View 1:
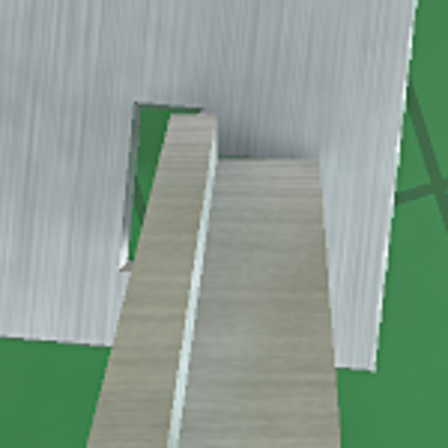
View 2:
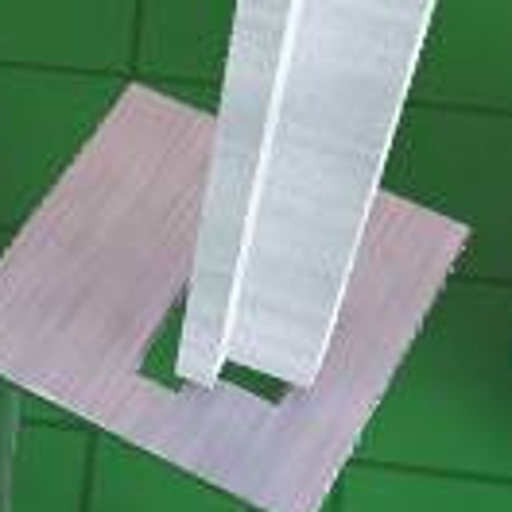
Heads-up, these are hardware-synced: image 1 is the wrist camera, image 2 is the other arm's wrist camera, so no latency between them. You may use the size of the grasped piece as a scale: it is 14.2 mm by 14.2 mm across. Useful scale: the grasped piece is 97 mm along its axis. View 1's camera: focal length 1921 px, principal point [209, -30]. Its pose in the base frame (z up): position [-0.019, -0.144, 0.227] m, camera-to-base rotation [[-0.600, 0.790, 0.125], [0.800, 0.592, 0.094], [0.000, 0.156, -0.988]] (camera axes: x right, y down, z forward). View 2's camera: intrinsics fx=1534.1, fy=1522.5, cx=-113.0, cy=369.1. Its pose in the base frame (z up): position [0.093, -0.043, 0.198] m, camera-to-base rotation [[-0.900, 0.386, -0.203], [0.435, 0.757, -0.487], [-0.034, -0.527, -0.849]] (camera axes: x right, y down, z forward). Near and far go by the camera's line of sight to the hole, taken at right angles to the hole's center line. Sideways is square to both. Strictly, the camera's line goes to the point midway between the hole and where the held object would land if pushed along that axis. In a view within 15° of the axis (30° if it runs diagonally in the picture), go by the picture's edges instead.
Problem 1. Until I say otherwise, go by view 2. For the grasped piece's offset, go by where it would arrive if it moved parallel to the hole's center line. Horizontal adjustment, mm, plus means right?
-3.2 mm

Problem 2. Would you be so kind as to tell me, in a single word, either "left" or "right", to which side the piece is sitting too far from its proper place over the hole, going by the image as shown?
right

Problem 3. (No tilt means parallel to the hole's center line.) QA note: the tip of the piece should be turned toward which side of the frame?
Left

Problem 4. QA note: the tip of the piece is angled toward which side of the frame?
Right

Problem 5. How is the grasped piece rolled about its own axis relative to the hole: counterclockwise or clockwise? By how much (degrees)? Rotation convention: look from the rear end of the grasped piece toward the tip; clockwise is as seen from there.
5° counterclockwise

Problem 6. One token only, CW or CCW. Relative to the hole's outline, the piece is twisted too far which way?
CCW

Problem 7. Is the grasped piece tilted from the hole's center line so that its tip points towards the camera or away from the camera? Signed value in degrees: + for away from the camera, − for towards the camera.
0
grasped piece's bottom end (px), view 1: [245, 186]
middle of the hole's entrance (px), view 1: [213, 195]
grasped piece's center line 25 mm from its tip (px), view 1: [239, 266]
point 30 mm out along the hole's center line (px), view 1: [213, 296]
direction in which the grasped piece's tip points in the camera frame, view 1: [0.04, -0.15, 0.99]
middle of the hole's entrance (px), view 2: [227, 348]
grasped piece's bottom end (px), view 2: [256, 350]
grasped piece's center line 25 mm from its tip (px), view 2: [289, 214]
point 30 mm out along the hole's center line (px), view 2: [274, 185]
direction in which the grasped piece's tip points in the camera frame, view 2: [0.07, 0.54, 0.84]
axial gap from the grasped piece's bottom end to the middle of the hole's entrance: 0.4 mm
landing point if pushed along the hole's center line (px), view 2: [255, 352]
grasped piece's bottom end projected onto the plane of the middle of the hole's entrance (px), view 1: [245, 185]
